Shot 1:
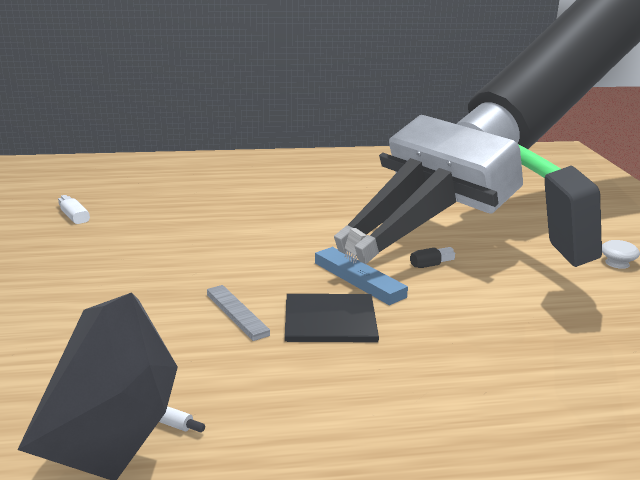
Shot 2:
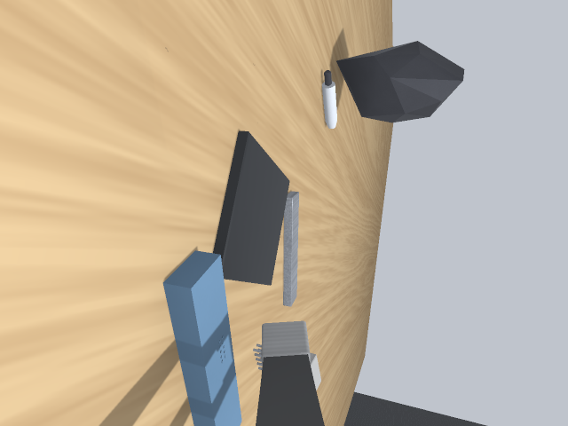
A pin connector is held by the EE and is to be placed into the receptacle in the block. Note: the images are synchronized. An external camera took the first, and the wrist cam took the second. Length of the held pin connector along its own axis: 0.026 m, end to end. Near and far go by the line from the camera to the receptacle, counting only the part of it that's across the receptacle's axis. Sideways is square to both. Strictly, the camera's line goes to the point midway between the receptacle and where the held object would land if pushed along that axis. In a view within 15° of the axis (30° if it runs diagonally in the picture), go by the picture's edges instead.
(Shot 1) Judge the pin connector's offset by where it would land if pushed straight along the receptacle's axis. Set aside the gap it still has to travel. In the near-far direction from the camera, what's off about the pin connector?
It's too far from the camera.
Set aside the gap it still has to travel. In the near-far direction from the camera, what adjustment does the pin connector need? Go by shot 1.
Move it nearer the camera.
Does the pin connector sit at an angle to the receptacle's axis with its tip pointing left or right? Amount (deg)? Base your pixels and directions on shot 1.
left, 13 degrees
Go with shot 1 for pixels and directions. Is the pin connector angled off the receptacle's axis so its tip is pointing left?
yes
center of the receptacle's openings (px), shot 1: (363, 273)
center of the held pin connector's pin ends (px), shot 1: (350, 259)
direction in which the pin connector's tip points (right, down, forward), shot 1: [-0.24, 0.88, 0.41]
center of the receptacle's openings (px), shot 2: (222, 349)
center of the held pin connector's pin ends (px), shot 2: (257, 356)
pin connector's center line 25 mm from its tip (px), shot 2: (313, 373)
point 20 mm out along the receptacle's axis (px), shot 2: (270, 361)
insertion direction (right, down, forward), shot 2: [-0.95, -0.11, 0.30]
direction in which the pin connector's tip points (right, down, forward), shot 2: [-0.87, -0.06, 0.50]
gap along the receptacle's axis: 11.1 mm
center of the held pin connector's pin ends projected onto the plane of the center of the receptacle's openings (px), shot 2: (233, 350)
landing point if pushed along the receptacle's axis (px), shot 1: (349, 271)
